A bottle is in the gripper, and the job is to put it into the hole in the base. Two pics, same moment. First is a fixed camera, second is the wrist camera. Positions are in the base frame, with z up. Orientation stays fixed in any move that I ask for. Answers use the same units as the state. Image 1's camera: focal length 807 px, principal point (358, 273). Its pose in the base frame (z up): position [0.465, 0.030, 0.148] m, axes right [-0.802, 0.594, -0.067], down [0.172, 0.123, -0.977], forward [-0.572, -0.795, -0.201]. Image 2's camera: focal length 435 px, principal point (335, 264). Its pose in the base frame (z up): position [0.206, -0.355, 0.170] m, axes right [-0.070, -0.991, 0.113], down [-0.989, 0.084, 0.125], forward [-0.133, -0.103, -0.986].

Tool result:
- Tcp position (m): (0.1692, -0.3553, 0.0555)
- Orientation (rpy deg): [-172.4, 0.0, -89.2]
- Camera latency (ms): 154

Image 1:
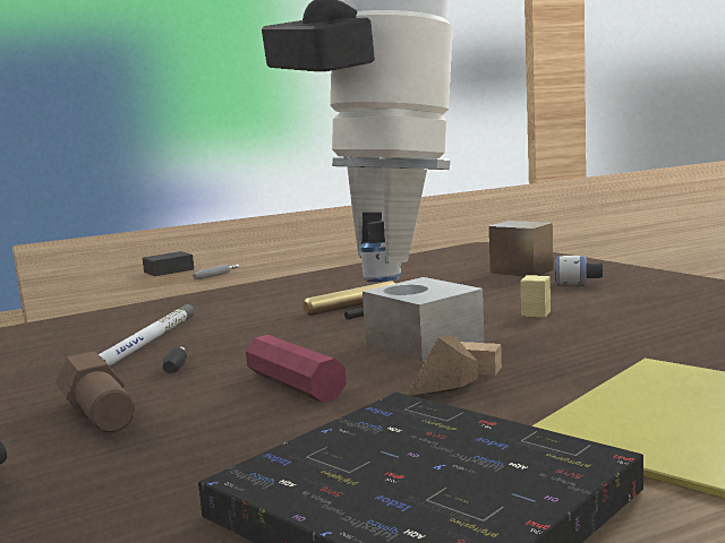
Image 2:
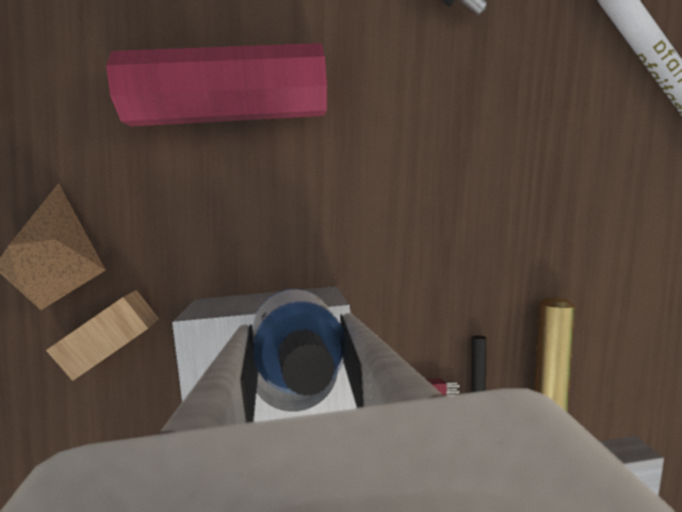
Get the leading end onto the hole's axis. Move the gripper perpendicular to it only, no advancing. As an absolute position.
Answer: (0.1521, -0.3546, 0.0555)
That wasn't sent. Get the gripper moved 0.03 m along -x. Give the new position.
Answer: (0.1392, -0.3553, 0.0555)
